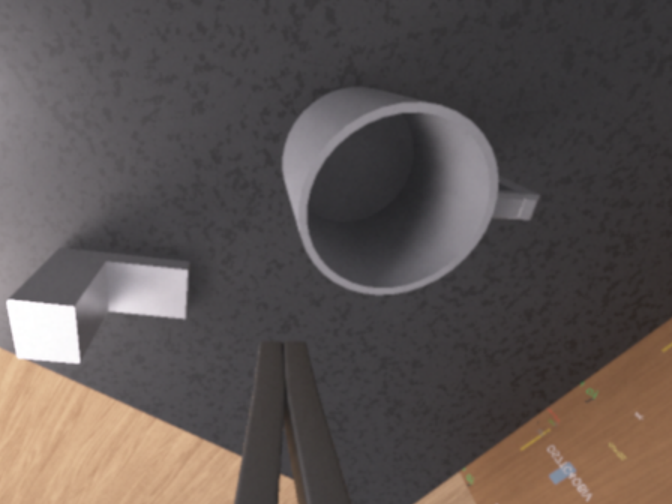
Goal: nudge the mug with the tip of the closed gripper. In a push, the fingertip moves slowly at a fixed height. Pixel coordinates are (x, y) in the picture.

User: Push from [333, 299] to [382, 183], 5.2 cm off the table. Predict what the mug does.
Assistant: It slides along with almost no turn.
